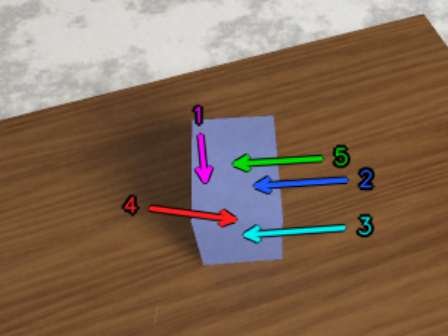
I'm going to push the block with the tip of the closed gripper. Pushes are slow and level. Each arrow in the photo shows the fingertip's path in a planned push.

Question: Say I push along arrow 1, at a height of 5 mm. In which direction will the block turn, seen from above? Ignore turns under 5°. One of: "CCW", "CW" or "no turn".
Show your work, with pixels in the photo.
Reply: The push goes from (200, 135) to (205, 180).
In the photo, it goes mostly down.
The center of mass is at (238, 191). Projected to the push's height, it's at (240, 208).
The push's line passes left of the center of mass.
Pushing down, left of the center of mass, turns it counterclockwise.
Answer: CCW
